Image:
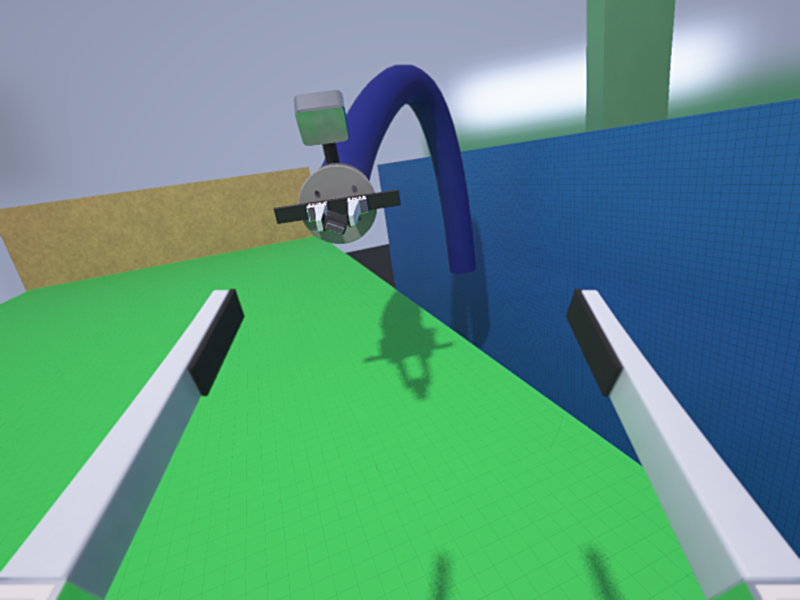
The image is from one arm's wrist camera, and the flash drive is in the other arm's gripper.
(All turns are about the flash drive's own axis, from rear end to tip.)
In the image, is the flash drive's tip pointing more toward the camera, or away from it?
toward
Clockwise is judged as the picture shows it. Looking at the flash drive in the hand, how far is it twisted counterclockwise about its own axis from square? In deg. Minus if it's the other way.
-28
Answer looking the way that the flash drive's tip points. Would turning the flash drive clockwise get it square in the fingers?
yes
